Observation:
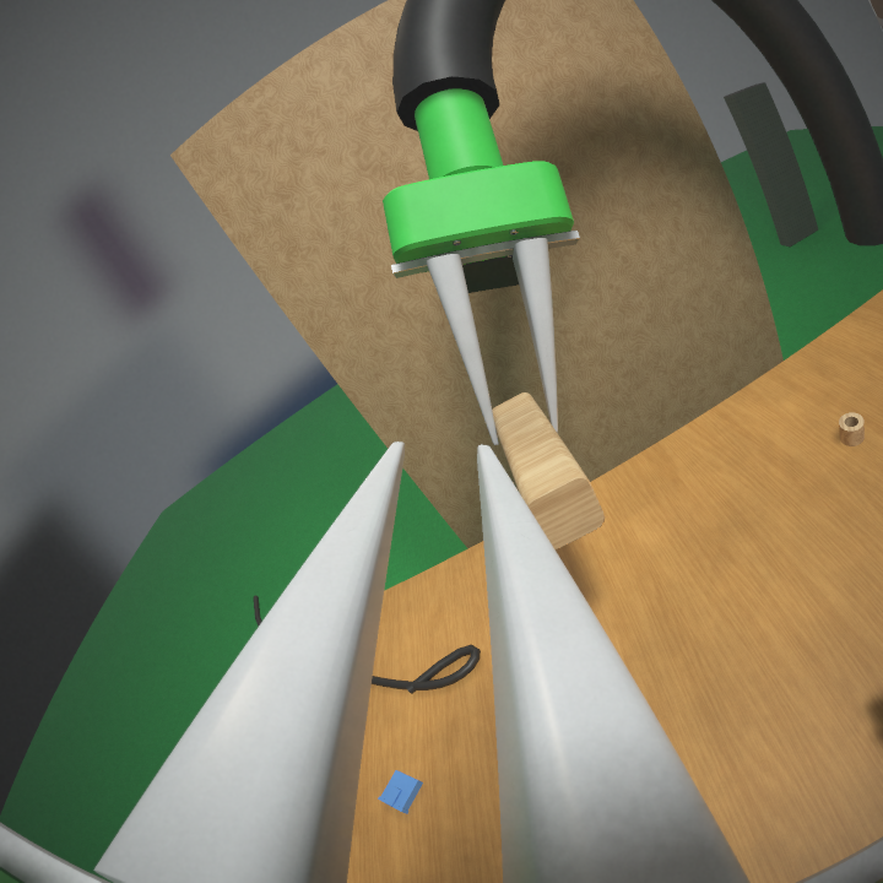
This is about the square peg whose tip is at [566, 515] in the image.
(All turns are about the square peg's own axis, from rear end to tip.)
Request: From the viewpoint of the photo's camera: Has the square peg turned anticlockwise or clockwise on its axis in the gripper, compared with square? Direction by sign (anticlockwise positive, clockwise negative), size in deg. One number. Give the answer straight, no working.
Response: 17
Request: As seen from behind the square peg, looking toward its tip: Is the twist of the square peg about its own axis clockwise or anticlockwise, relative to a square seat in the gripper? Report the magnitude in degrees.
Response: clockwise, 17°
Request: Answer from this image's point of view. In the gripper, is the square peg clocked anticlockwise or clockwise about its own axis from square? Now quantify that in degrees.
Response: anticlockwise, 17°
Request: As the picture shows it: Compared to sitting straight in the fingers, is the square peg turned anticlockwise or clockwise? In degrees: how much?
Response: anticlockwise, 17°
